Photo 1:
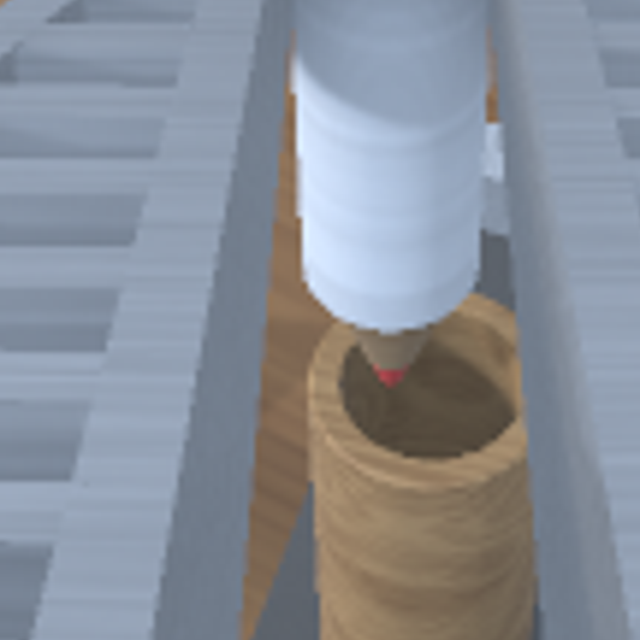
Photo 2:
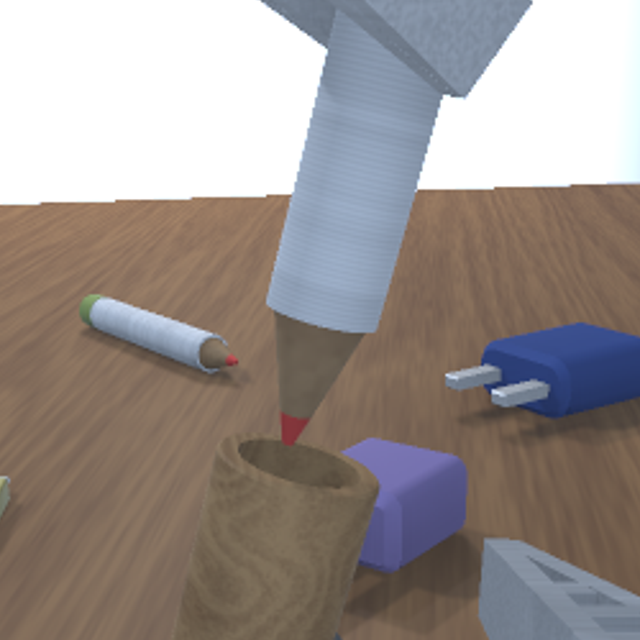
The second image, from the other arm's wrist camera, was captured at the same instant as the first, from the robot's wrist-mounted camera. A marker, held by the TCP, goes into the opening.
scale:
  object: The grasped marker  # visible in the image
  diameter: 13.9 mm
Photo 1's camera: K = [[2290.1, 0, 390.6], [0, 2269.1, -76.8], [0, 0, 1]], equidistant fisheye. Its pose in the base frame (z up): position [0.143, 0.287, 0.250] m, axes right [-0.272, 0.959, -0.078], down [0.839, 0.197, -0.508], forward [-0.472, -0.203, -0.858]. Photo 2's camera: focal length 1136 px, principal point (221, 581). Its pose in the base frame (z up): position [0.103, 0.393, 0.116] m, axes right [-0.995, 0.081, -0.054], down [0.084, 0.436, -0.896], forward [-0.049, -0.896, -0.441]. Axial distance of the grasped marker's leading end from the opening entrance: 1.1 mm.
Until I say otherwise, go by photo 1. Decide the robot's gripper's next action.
Move the marker 3.5 mm right. Then guide it straight in.

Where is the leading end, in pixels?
(391, 379)

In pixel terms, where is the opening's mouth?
(432, 382)

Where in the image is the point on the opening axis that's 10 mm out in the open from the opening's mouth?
(434, 314)

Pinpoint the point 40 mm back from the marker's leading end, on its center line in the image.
(391, 62)

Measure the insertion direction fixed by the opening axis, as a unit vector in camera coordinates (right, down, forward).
[0.00, 0.72, 0.70]

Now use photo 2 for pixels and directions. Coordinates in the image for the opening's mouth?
(299, 462)

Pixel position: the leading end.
(287, 444)

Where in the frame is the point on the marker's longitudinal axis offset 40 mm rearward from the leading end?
(374, 113)

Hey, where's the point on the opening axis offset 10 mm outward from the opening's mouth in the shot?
(319, 386)

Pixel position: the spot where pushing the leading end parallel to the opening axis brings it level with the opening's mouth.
(285, 452)

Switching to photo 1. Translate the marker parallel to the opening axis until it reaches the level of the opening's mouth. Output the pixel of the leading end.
(391, 386)
